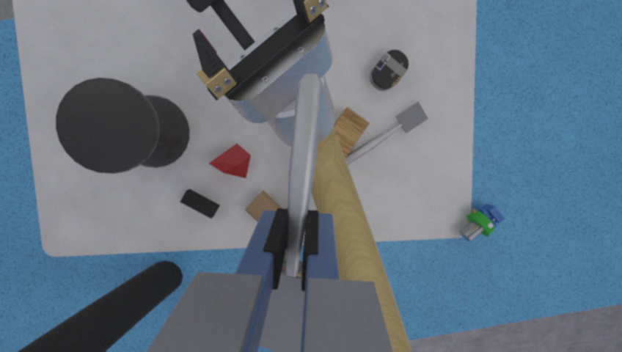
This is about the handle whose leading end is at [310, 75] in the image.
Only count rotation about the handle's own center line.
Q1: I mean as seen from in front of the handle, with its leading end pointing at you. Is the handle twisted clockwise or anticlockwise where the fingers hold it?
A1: clockwise
